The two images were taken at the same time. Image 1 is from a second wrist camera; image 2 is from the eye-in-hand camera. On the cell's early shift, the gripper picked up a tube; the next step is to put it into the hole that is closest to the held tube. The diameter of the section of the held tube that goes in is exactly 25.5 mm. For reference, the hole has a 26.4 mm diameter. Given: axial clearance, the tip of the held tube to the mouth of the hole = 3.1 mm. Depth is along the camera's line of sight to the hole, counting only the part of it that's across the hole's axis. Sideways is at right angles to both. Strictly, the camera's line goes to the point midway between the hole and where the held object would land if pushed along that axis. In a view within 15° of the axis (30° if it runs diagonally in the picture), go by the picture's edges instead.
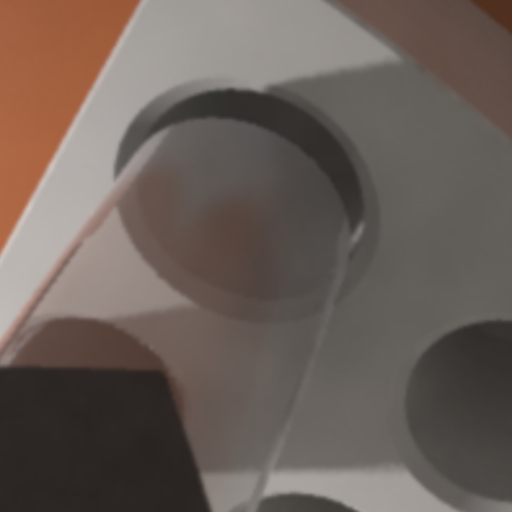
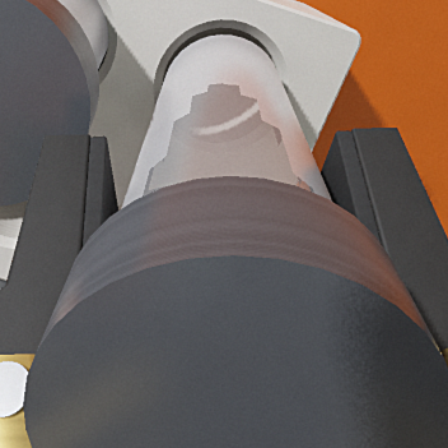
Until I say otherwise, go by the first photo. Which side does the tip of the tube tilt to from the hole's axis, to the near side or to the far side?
near side
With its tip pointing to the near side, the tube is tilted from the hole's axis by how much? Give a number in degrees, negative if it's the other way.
5
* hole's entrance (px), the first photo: (243, 206)
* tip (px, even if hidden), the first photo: (236, 220)
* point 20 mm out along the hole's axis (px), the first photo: (192, 295)
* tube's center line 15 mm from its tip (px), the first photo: (194, 298)
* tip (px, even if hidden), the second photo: (221, 93)
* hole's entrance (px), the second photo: (221, 90)
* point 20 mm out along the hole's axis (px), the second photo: (231, 117)
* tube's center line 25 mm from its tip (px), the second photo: (222, 132)
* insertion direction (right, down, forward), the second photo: [0.00, -0.44, 0.90]
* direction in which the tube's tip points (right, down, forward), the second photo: [0.08, -0.44, 0.89]
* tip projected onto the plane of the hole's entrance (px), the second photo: (219, 90)
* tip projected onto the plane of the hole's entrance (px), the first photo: (242, 208)
